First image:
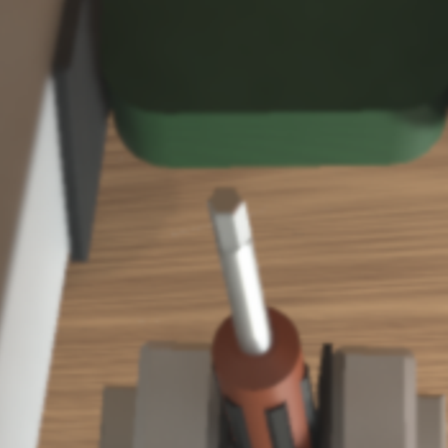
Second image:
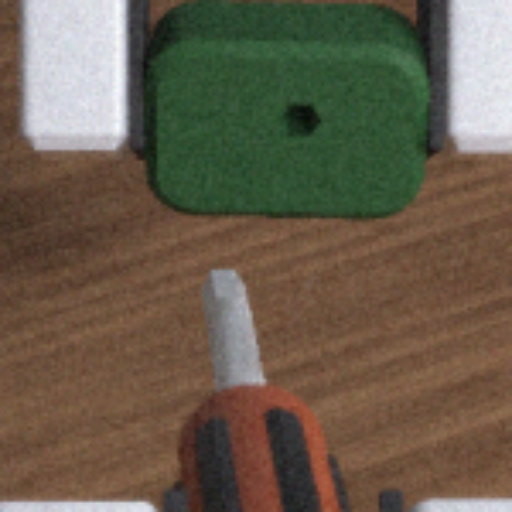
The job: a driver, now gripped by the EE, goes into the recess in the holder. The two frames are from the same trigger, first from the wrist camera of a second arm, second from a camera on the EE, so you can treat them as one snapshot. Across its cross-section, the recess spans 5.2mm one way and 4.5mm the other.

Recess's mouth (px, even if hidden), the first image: x=296, y=86
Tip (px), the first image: x=225, y=200
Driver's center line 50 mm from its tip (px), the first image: x=258, y=356
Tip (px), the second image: x=222, y=286
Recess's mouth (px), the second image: x=300, y=120
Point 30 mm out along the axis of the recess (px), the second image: x=303, y=221
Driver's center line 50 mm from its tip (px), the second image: x=253, y=466
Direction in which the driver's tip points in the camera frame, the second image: [-0.08, -0.37, 0.92]
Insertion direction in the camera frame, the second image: [0.00, -0.49, 0.87]
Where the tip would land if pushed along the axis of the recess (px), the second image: x=227, y=138
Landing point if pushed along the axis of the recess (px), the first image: x=213, y=65
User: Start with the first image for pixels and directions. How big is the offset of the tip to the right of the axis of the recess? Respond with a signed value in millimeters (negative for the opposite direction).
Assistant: -9
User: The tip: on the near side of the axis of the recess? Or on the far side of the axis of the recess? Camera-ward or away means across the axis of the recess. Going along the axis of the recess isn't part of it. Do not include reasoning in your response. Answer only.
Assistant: Far side
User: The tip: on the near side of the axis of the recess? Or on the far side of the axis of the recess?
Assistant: Far side
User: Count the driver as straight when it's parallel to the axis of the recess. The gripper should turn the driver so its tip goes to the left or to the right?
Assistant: So the tip goes to the right.
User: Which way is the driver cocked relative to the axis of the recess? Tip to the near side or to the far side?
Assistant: Far side
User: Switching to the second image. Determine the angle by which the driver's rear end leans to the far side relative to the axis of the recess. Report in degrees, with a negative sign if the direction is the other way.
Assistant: -7
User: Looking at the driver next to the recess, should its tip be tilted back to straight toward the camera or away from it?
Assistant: Its tip should be tilted back toward the camera.
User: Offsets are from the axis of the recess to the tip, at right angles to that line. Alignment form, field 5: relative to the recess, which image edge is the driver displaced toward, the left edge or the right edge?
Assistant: Left edge
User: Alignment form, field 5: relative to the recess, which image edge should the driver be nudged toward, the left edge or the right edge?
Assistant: Right edge
